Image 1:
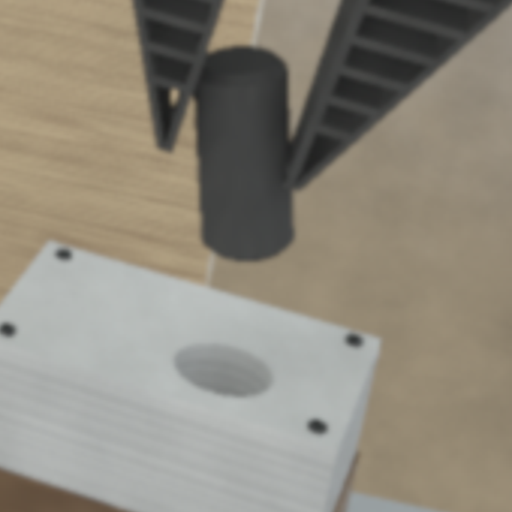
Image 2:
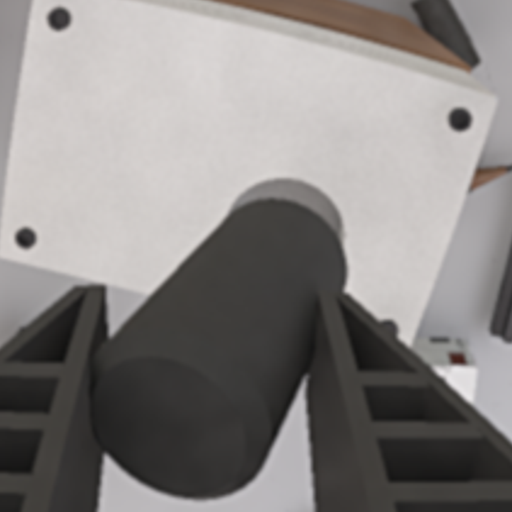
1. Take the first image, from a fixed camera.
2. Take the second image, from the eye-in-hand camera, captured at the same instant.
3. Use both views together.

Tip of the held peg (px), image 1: (247, 244)
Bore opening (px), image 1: (223, 369)
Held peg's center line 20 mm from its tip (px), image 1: (244, 163)
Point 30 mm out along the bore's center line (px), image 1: (246, 251)
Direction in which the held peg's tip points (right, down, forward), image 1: [0.11, 0.94, 0.33]
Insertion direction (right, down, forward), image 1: [-0.10, 0.93, 0.36]
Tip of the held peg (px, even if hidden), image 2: (281, 261)
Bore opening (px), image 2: (283, 237)
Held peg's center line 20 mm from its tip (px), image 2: (240, 321)
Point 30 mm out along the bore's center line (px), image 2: (276, 308)
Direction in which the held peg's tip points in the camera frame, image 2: [0.30, -0.46, 0.83]
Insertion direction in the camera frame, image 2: [0.10, -0.47, 0.88]
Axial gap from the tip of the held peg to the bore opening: 28.4 mm
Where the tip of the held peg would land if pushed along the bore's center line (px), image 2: (287, 201)
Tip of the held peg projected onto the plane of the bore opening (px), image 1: (226, 354)

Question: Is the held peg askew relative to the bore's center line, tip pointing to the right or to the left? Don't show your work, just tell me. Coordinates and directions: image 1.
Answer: Right

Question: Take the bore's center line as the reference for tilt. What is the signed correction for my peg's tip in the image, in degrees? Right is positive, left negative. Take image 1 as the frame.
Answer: -12°

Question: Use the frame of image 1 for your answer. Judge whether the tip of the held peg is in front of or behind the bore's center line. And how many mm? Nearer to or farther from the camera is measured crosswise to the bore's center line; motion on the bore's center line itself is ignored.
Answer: 6.8 mm behind

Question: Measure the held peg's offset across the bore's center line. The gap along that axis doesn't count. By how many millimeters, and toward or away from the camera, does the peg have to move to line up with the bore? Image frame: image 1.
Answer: 6.8 mm toward the camera.

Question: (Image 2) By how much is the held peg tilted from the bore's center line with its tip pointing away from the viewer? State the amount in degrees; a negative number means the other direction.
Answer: -2

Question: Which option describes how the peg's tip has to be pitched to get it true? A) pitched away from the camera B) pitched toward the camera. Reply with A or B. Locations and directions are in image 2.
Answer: A
